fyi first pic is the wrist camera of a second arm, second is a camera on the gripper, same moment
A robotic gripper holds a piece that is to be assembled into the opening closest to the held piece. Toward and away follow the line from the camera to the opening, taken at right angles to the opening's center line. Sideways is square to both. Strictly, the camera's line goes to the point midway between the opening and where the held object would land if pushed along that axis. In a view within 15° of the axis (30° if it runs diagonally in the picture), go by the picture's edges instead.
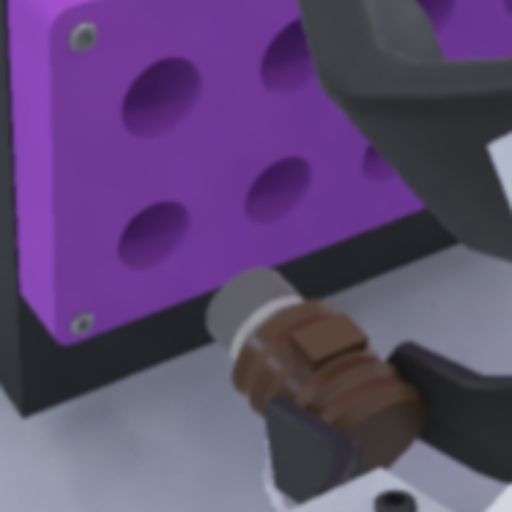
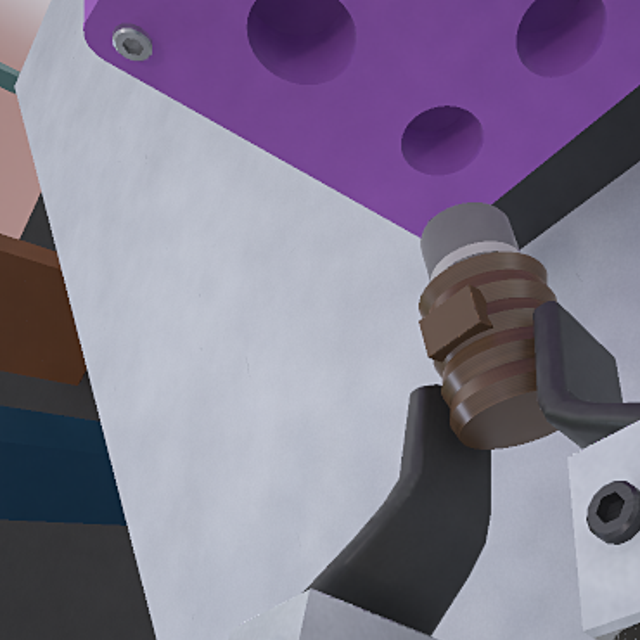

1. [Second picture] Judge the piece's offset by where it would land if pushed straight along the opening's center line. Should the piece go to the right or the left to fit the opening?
It should go to the right.
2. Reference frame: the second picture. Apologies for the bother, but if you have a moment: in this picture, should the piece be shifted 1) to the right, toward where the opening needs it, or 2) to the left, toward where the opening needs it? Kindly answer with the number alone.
1
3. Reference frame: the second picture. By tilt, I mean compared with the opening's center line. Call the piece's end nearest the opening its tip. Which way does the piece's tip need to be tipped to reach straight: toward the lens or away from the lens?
Away from the lens, by 2°.
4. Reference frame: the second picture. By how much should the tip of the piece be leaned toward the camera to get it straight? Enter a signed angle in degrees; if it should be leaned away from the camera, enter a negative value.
-2°
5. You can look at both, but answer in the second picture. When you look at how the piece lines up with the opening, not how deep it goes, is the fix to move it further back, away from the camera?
Yes
